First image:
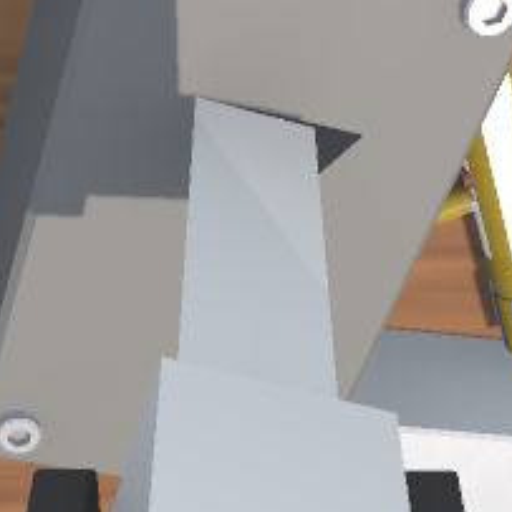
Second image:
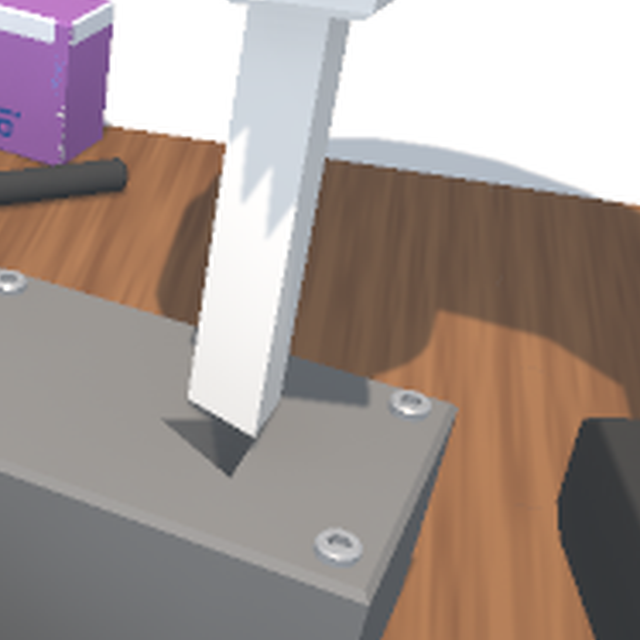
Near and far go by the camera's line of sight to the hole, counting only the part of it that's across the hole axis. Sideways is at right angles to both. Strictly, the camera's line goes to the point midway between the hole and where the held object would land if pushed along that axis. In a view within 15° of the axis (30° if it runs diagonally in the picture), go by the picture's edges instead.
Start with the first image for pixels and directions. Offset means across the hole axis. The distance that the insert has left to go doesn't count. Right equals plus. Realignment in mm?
3.5 mm

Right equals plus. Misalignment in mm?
-3.5 mm

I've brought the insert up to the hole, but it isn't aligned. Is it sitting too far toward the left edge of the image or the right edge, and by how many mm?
The left edge, 3.5 mm

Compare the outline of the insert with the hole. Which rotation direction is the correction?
Clockwise

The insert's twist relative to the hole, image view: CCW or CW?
CCW

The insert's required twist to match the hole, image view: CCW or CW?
CW

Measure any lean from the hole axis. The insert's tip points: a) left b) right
b

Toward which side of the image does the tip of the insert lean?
Right

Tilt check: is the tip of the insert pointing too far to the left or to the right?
right

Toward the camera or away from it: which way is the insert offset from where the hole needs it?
Toward

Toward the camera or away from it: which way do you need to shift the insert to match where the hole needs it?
Away
